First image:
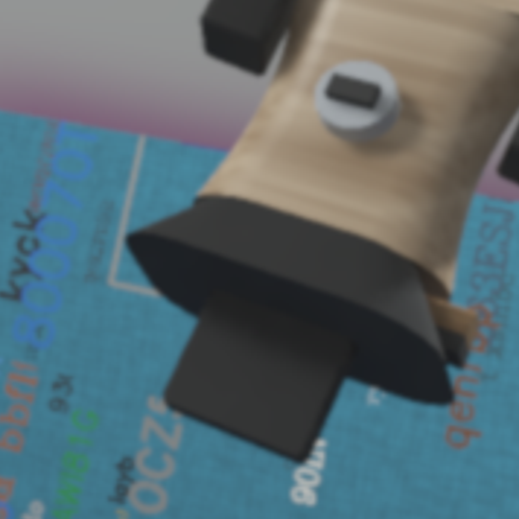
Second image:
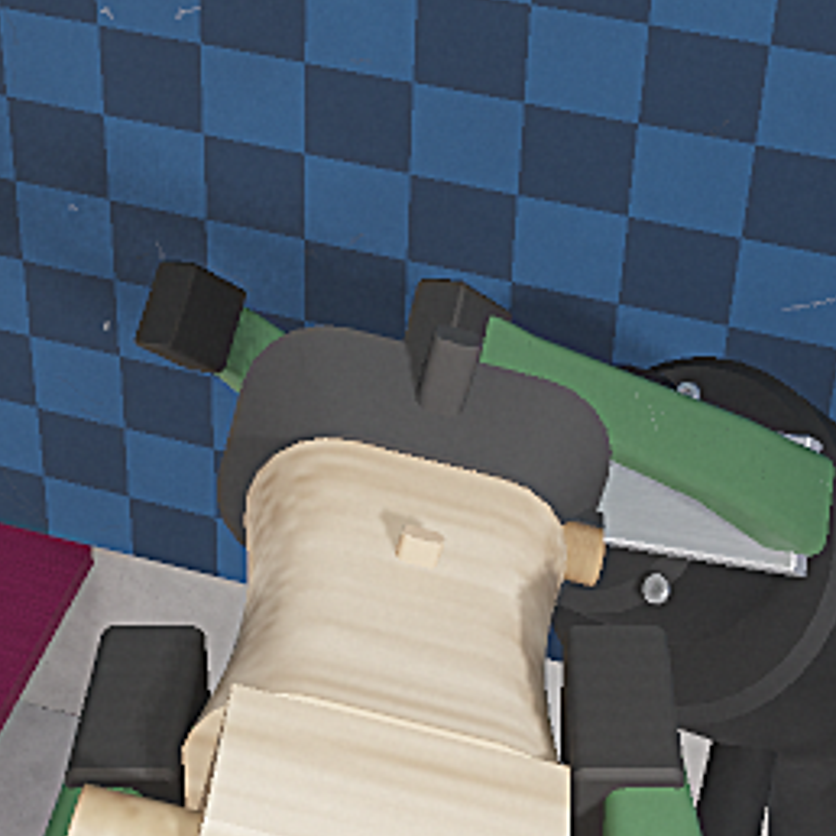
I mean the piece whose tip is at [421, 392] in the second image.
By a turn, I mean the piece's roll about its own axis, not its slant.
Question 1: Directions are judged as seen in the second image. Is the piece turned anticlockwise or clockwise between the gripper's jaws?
clockwise
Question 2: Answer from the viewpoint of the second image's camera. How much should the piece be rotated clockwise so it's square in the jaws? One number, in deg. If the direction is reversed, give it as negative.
-15
